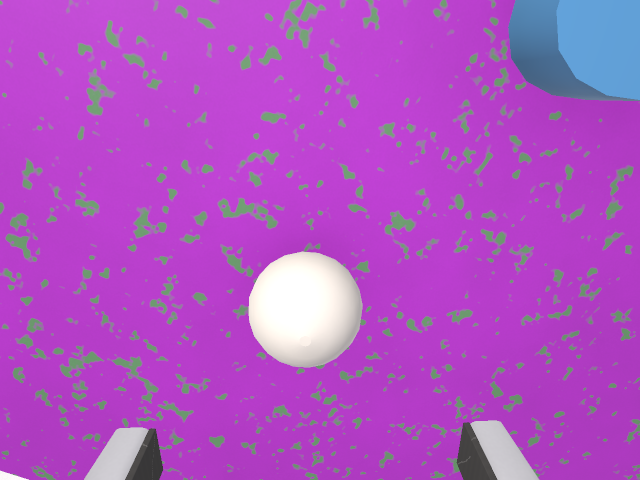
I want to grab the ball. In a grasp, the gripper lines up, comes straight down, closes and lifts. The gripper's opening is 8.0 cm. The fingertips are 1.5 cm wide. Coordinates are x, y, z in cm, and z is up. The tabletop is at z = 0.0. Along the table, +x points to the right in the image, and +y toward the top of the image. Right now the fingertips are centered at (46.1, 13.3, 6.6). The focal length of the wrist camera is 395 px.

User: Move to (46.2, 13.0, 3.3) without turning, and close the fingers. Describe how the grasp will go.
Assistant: It slips out as the fingers close.
